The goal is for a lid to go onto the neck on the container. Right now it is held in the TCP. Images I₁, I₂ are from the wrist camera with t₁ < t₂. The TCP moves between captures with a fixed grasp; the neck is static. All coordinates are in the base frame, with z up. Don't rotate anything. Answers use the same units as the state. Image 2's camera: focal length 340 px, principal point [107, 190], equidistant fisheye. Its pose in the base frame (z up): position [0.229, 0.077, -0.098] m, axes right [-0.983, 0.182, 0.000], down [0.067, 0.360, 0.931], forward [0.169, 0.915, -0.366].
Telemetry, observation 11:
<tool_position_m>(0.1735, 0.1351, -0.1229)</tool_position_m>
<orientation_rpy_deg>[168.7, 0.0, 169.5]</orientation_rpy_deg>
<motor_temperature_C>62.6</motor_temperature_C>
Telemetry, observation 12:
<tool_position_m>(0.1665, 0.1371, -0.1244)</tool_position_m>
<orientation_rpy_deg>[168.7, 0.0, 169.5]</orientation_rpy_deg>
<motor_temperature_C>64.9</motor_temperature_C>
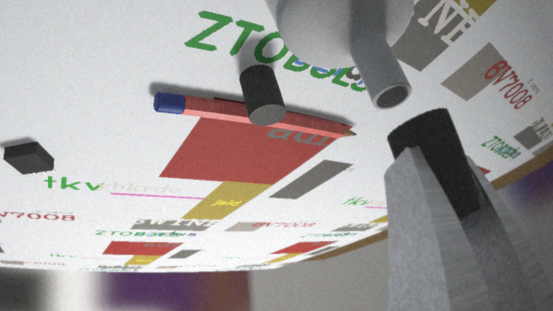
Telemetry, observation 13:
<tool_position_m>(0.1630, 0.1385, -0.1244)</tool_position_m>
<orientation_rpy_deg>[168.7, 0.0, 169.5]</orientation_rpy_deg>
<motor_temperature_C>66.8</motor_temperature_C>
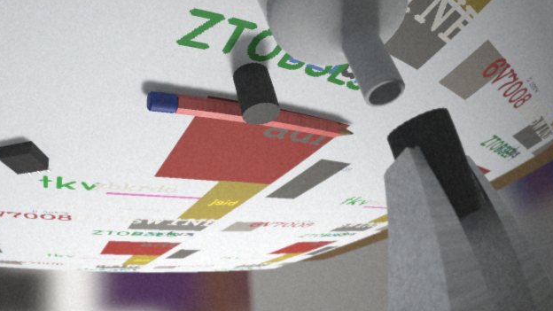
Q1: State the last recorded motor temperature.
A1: 66.8 C
